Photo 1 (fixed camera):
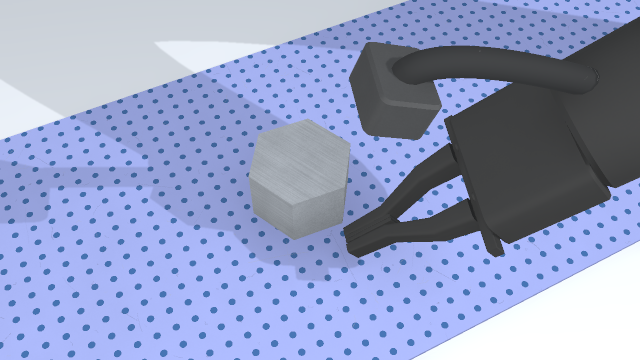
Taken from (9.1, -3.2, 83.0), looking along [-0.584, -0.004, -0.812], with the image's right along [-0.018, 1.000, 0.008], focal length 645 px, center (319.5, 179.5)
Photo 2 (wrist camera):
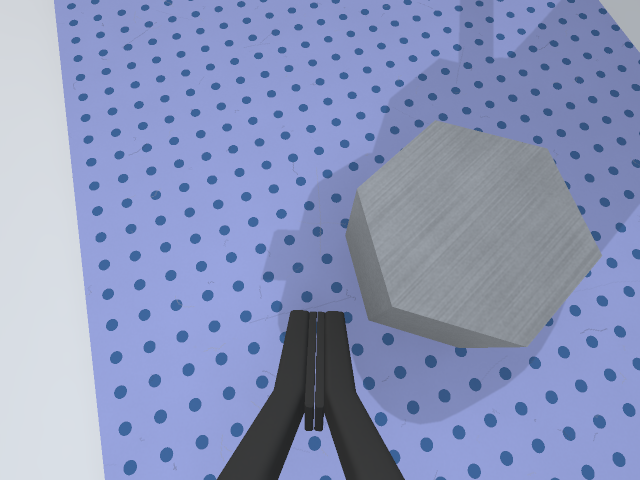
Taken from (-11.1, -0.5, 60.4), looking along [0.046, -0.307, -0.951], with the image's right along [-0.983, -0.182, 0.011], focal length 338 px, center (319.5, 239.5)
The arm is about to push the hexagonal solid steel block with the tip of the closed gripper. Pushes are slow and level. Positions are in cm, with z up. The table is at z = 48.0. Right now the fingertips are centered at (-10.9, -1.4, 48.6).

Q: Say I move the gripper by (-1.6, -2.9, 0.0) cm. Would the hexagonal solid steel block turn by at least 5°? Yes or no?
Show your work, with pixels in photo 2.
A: The push goes from (316, 323) to (374, 251).
In photo 2, it goes mostly up.
The center of mass is at (448, 243). Projected to the push's height, it's at (434, 254).
The push's line passes left of the center of mass.
Pushing up, left of the center of mass, turns it clockwise.
Answer: Yes

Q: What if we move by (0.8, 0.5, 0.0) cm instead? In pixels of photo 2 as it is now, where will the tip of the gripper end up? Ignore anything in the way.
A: (290, 332)
